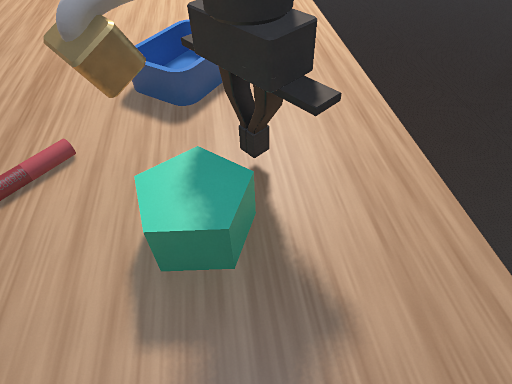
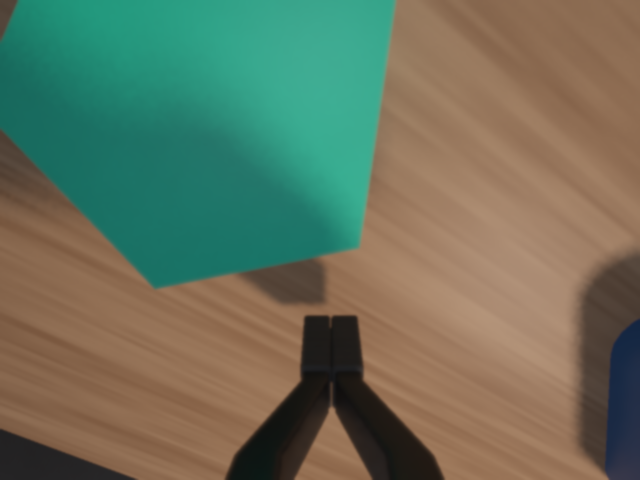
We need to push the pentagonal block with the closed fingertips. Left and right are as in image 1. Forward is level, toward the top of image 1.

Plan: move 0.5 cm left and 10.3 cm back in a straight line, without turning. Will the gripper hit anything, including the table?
Yes
